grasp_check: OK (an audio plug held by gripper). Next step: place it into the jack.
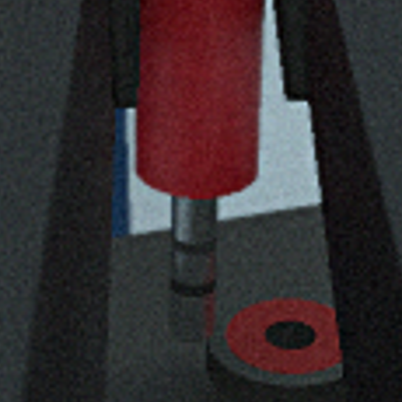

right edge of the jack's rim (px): (316, 335)
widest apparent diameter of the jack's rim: 52 px
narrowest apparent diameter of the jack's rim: 30 px
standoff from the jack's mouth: 0 mm
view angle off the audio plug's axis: 57°
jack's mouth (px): (290, 335)

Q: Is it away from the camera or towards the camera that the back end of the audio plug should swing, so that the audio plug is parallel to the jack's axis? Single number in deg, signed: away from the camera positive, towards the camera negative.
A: -1

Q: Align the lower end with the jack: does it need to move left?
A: no

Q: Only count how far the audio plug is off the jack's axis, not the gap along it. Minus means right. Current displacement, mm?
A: 8 mm
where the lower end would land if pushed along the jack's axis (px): (191, 335)
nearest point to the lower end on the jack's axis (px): (290, 333)
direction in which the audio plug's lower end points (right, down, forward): [-0.02, 0.96, 0.28]
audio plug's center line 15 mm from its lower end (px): (196, 155)
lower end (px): (191, 333)
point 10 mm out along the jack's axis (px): (290, 219)
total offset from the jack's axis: 8 mm
